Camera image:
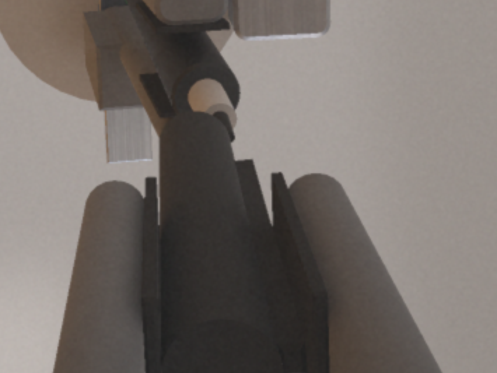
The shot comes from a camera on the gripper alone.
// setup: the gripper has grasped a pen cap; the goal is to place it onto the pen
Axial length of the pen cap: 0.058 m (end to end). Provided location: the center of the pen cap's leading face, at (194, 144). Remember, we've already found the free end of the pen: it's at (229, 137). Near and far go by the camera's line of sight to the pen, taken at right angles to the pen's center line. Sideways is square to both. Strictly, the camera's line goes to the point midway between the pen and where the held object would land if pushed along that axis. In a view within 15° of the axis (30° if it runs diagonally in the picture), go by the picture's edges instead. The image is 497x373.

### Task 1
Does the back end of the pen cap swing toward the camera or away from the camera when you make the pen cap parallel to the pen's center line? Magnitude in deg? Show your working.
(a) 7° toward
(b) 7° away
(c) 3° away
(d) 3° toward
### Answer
Leading end at (194, 144)
50 mm back along its center line: (216, 326)
If it were straight, that would be at (290, 357)
The difference has a component of 55.7 px toward the camera
At about 8.8 px/mm, that's 55.7 / 8.8 = 6.3 mm
Its back end leans asin(6.3 / 50) = 7° that way, so its leading end points away from the camera
Answer: b

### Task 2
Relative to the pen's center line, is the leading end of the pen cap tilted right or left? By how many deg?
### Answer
Right, 6°
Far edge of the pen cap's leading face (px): (209, 175)
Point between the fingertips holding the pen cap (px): (215, 228)
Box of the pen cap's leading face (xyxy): [158, 110, 230, 178]

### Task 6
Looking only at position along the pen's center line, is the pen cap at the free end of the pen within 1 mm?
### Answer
Yes
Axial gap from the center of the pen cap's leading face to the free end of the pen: 0.9 mm
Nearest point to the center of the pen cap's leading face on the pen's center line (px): (230, 140)
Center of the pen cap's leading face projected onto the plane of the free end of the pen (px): (193, 141)
